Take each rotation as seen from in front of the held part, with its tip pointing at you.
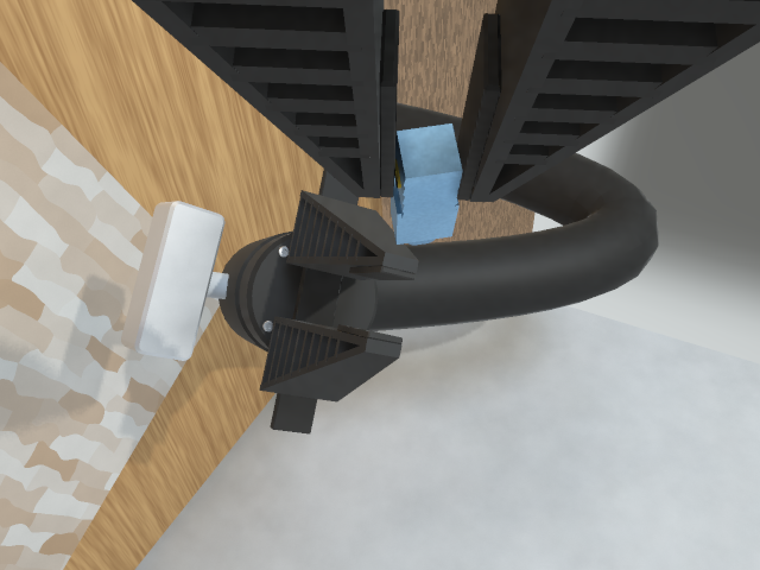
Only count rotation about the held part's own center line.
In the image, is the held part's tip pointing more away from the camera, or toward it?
away
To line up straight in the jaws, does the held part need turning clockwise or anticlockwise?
anticlockwise
